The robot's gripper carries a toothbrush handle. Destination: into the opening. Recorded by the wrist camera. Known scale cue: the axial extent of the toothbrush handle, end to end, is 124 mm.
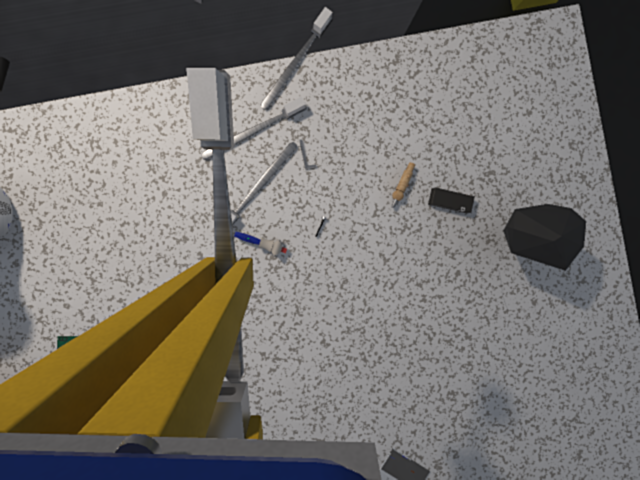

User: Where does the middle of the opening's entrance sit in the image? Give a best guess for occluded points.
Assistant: x=223, y=391
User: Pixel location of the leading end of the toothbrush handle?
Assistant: x=234, y=380
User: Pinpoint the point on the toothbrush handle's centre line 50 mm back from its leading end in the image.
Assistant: x=226, y=274
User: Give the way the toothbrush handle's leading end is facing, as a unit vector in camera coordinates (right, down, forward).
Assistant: [-0.01, 0.97, 0.25]
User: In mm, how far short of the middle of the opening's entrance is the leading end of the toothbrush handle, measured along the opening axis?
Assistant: 1.0 mm
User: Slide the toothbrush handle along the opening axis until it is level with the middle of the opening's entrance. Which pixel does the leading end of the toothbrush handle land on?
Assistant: x=234, y=382
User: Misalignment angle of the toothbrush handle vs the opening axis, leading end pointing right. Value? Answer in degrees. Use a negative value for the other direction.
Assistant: -1
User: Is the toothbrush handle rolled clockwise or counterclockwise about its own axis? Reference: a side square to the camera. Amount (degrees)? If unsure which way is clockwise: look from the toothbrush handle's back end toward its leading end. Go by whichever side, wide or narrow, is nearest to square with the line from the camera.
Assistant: Clockwise, 18 deg
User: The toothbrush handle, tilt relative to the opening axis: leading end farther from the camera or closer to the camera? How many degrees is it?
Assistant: Closer, 1 deg
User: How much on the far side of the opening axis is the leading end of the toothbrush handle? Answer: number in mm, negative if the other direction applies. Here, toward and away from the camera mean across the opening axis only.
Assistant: 4.2
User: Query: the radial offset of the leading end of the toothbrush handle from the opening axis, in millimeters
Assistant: 6.2 mm
